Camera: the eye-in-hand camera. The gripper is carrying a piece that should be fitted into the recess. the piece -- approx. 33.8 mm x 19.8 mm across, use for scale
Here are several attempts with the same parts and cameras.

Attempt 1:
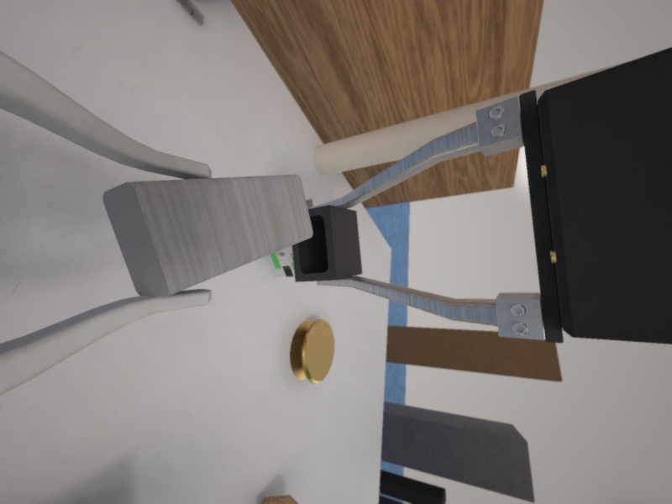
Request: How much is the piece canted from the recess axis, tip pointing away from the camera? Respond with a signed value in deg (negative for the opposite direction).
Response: 2
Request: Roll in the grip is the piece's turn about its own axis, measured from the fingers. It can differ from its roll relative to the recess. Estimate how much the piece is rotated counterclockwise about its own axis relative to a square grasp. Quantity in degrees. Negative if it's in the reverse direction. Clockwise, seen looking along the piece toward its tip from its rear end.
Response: 5
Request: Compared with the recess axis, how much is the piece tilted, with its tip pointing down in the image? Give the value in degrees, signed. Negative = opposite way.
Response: -13
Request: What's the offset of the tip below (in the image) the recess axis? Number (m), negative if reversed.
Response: -0.0199
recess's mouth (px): (311, 245)
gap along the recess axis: 0.0253 m

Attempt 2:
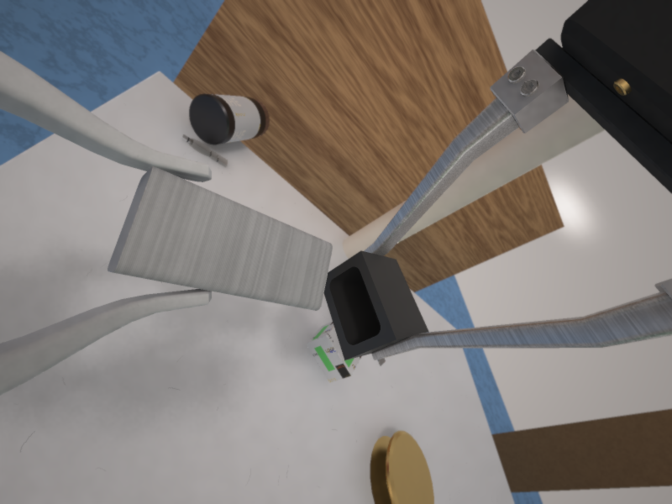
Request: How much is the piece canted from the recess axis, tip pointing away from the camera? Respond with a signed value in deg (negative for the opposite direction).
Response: -4
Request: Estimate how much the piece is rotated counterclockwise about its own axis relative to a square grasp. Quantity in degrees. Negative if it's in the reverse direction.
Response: 1
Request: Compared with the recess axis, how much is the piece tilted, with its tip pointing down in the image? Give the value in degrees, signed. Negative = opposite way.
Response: 9
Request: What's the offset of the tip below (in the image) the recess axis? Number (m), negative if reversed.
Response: -0.0139
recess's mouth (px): (352, 305)
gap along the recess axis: 0.0139 m

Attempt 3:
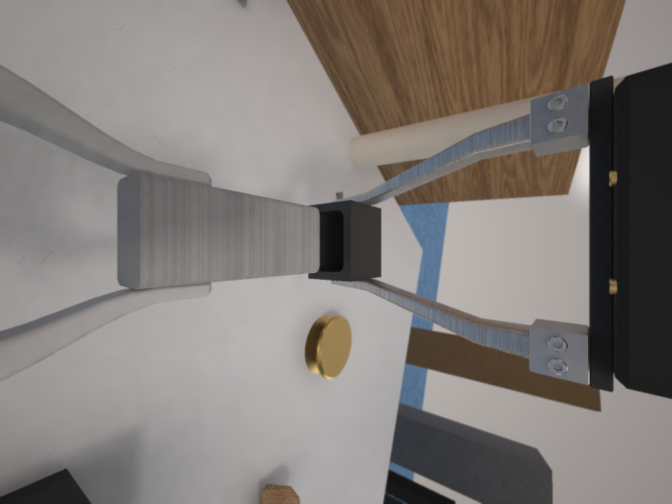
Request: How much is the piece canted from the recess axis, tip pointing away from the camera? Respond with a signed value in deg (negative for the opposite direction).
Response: 0
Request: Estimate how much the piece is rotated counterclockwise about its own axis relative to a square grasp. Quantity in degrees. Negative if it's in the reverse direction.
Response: 0
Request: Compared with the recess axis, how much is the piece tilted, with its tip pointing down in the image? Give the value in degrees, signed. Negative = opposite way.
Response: 0
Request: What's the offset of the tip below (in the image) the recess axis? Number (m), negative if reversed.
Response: 0.0000
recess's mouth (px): (328, 241)
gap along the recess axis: 0.0200 m

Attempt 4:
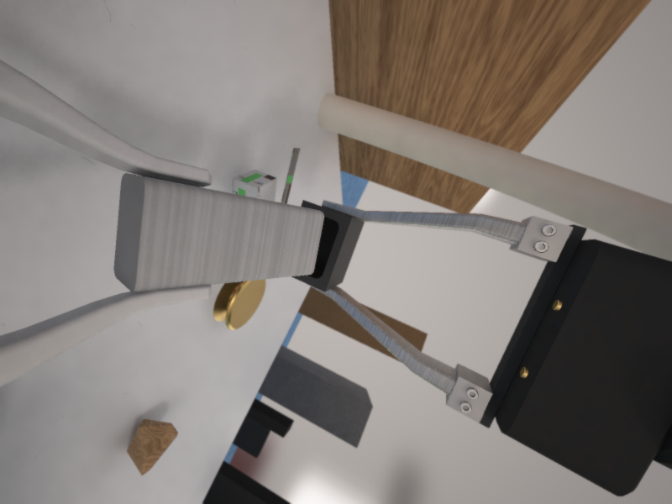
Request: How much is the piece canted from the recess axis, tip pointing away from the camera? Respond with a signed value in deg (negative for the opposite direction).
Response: -19
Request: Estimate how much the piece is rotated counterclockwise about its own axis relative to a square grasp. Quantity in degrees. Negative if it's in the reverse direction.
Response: -14
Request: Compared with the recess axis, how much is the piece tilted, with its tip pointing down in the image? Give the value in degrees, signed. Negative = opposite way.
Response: 3
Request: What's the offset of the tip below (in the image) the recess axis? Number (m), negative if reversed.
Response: -0.0031
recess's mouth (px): (314, 245)
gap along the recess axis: 0.0145 m

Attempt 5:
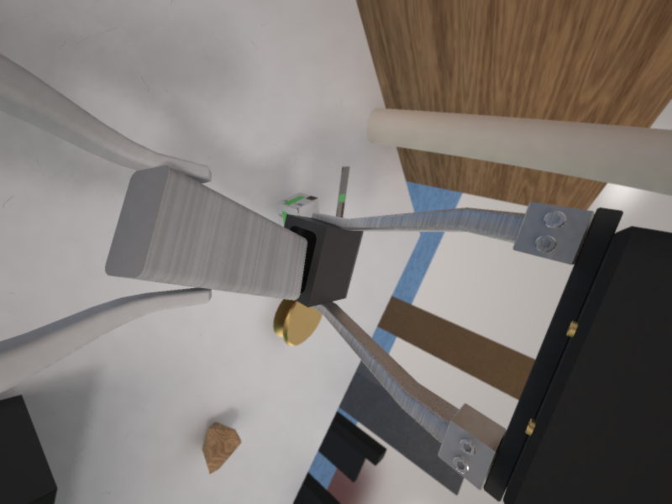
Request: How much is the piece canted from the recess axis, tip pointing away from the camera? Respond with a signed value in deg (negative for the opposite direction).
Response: 11
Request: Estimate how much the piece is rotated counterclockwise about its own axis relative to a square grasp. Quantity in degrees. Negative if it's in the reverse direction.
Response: -1
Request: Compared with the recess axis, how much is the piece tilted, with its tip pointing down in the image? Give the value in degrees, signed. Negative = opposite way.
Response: 13
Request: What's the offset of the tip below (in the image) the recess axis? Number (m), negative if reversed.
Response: 0.0045
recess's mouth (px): (296, 259)
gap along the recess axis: 0.0073 m

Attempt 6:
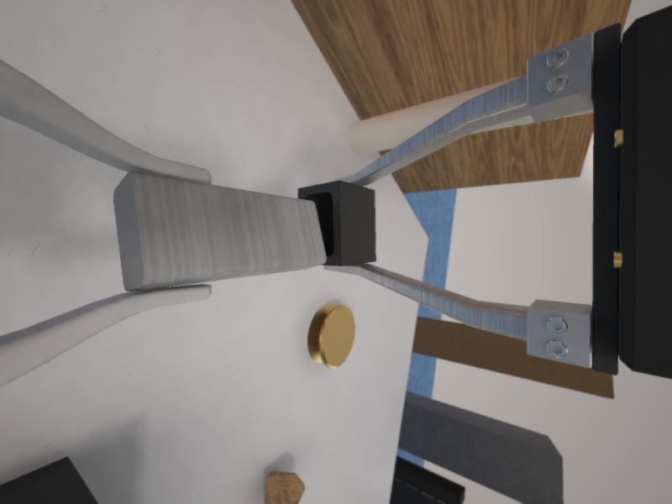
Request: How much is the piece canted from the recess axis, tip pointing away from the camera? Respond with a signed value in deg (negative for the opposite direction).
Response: 0
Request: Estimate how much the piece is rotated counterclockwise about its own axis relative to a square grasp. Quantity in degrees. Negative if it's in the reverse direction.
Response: 14
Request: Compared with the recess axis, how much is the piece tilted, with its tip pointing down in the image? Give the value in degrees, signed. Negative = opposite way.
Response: 0
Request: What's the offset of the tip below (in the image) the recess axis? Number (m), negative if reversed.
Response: 0.0061
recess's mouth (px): (318, 225)
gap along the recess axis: 0.0116 m

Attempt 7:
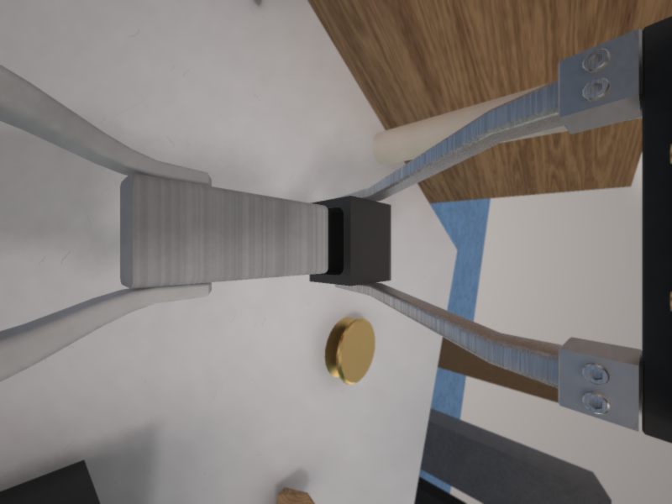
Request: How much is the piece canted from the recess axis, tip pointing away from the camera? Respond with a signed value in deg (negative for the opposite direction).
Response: 0
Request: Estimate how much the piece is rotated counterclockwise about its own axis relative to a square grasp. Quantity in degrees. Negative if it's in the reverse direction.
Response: 0
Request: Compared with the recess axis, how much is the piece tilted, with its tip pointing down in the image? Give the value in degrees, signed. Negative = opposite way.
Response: 0
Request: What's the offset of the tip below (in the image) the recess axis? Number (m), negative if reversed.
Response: -0.0006
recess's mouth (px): (328, 241)
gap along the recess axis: 0.0101 m
